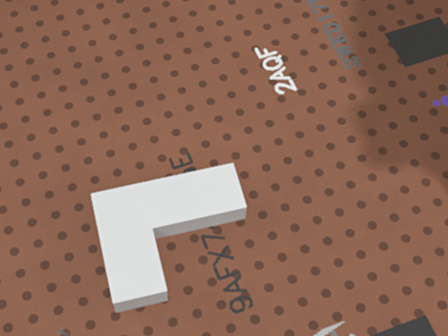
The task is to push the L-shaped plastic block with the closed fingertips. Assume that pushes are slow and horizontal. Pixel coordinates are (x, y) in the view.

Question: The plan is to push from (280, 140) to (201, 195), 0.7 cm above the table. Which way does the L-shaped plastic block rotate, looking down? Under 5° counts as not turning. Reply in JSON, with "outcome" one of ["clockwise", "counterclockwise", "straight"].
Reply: {"outcome": "straight"}
